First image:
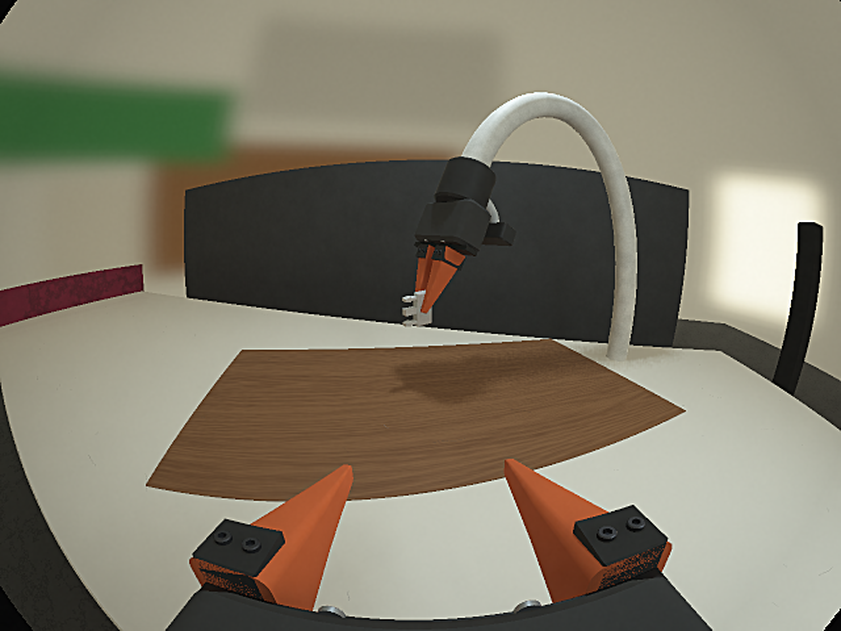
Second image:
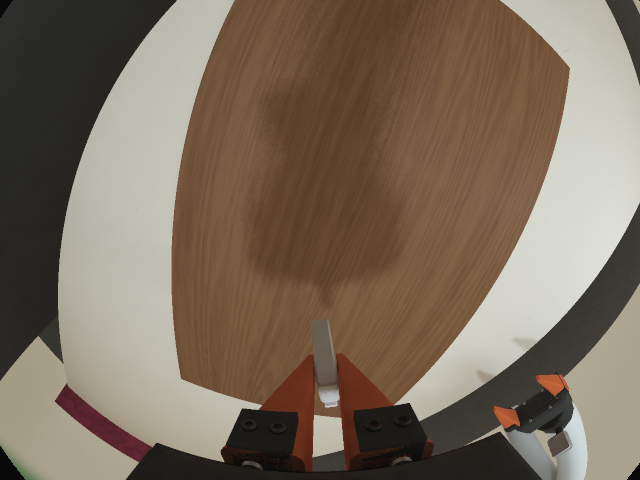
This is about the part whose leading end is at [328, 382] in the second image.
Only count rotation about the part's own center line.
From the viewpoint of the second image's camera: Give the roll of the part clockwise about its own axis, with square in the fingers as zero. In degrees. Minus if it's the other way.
-5
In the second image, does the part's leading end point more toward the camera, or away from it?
Away
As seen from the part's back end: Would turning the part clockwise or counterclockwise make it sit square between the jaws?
Clockwise
